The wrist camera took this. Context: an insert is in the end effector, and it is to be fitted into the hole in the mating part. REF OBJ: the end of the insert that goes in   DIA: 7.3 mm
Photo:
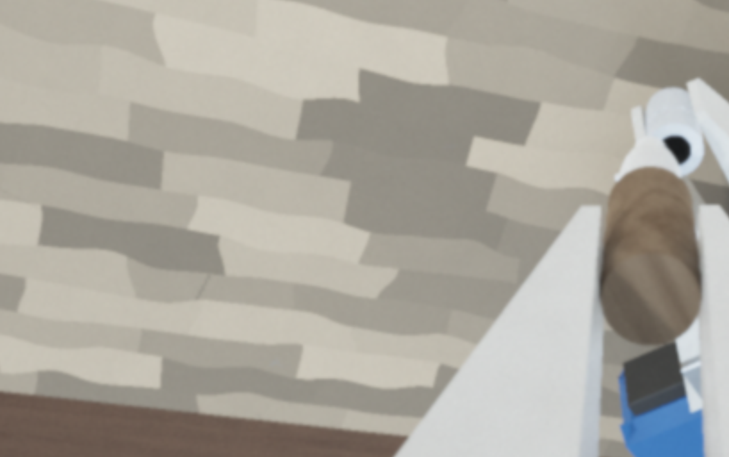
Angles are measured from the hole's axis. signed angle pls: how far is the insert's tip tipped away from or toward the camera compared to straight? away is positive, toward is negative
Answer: +8°
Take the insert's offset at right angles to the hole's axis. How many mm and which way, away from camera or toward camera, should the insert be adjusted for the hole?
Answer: 1.1 mm away from the camera.
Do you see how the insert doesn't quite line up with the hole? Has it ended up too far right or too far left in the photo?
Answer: It's ended up too far left.
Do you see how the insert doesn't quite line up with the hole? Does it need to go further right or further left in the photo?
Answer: It needs to go further right.
